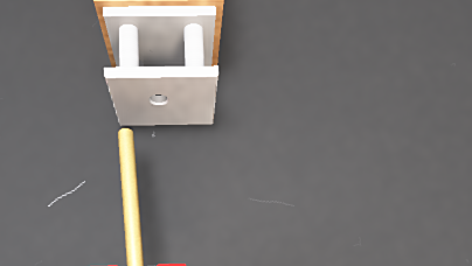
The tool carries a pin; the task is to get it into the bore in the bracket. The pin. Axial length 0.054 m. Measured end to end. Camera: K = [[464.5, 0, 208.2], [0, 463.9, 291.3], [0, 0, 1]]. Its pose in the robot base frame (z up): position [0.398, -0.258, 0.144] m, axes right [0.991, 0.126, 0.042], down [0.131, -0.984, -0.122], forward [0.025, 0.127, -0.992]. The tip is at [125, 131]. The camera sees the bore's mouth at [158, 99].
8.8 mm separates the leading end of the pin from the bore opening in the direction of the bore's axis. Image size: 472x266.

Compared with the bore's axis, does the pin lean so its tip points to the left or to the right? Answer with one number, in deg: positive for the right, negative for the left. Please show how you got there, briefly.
Tip at [125, 131]
30 mm back along its center line: [133, 236]
If it were straight, that would be at [127, 242]
The difference has a component of 6.4 px to the right
At about 4.02 px/mm, that's 6.4 / 4.02 = 1.6 mm
Its rear end leans asin(1.6 / 30) = 3° that way, so its tip points to the left
So: -3

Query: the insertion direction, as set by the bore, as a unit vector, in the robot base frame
[-0.17, 0.99, 0.00]

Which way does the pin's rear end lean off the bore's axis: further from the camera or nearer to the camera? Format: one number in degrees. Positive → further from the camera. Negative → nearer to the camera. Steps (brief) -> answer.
If it were straight, the pin would be seen about 64° from end-on
It's seen about 56° from end-on
Its rear end leans 64 - 56 = 8° nearer to the camera, so its tip points further from the camera
So: -8

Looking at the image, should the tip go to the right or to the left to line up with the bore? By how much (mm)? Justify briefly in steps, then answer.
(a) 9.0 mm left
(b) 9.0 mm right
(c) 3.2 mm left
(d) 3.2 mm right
Tip at [125, 131], bore at [158, 99]
Gap along the axis ≈ 8.8 mm
Pushed straight in, it lands at [124, 99]
Its miss has a component of 33.9 px to the left
Scale that way ≈ 3.78 px/mm
Offset = 33.9 / 3.78 = 9.0 mm
So: b

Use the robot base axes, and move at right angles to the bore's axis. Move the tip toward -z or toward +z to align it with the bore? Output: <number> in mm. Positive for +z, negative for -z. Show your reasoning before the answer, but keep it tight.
Move to the right ≈ 9.0 mm, along [0.98, 0.17, -0.09]
Move further from the camera ≈ -0.5 mm, along [-0.09, -0.01, -1.00]
z: 9.0 × -0.09 + -0.5 × -1.0 = -0.3 mm
So: -0.3

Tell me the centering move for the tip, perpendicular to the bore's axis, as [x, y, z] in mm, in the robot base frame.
[8.8, 1.5, -0.3]

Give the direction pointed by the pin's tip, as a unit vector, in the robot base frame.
[-0.23, 0.96, -0.14]

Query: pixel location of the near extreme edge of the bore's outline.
[158, 95]

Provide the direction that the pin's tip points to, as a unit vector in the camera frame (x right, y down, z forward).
[-0.11, -0.96, 0.25]

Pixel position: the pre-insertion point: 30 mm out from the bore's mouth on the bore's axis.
[161, 208]

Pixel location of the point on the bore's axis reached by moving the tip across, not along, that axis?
[159, 131]
